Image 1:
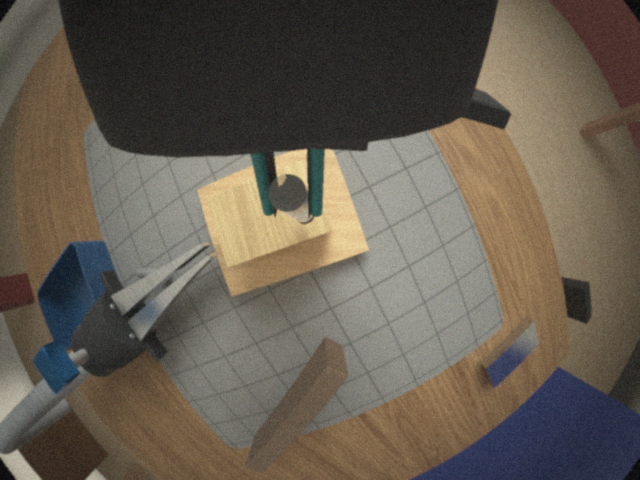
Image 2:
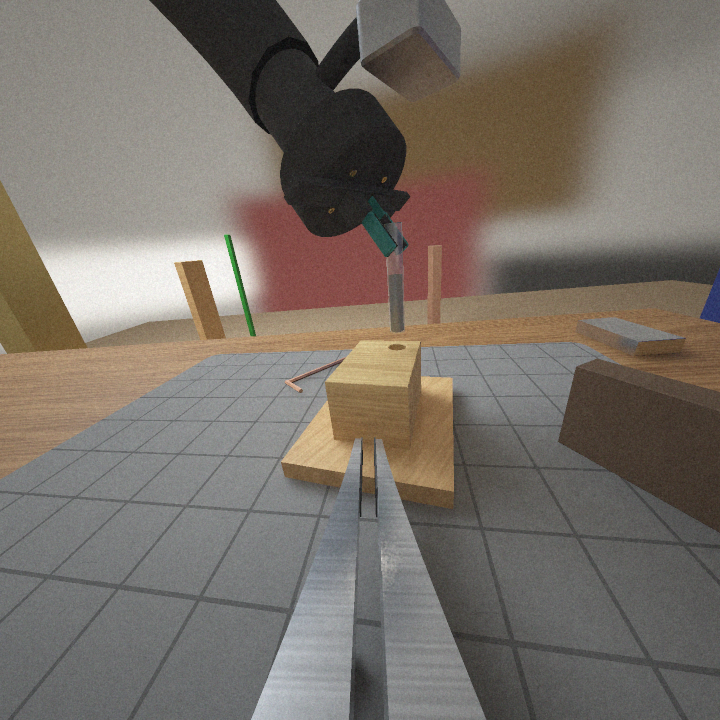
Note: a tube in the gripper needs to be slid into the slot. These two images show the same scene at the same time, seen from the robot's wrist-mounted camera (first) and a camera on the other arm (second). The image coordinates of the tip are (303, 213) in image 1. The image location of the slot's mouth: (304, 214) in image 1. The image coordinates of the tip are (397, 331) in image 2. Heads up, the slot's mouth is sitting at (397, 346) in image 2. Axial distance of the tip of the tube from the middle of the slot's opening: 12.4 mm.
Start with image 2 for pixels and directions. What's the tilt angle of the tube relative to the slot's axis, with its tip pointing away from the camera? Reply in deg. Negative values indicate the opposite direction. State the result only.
-0.1
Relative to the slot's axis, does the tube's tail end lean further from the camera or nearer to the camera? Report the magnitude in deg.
0.1° further
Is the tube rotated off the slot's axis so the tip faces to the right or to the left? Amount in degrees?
0.0°
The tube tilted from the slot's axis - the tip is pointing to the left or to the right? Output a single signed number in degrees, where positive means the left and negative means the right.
0.0
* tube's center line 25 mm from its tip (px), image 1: (300, 208)
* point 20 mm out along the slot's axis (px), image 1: (302, 211)
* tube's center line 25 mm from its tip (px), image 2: (396, 298)
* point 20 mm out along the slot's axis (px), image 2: (396, 321)
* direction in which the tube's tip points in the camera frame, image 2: [0.09, 0.92, 0.39]
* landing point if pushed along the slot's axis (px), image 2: (398, 346)
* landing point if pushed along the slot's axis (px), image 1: (304, 214)
